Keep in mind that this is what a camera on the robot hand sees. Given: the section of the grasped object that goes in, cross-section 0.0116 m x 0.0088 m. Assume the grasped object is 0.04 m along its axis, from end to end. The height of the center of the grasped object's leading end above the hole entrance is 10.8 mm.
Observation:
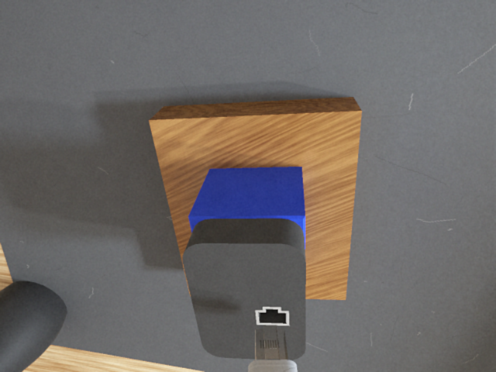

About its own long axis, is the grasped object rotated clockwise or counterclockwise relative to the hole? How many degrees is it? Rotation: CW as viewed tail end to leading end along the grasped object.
Clockwise, 5°
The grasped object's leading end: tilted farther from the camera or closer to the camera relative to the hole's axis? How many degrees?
Farther, 2°
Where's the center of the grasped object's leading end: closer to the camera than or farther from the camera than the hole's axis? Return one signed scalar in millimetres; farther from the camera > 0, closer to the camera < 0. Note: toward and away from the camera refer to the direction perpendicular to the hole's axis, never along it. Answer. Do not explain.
-3.9
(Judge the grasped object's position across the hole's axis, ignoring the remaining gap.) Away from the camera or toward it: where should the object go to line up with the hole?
Away from it
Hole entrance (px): (272, 317)
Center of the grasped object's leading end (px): (269, 333)
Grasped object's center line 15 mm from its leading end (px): (272, 369)
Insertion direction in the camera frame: [0.10, -0.50, 0.86]
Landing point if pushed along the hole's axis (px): (270, 311)
